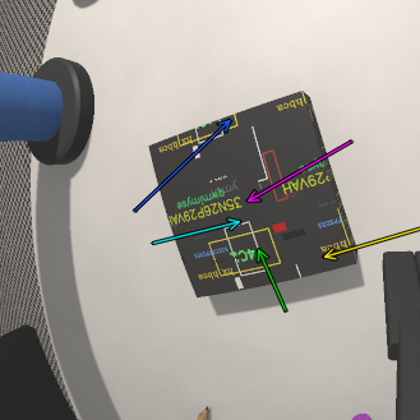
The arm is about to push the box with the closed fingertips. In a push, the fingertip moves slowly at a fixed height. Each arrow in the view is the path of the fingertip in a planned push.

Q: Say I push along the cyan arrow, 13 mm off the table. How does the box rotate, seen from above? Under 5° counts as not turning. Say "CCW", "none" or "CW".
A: CCW
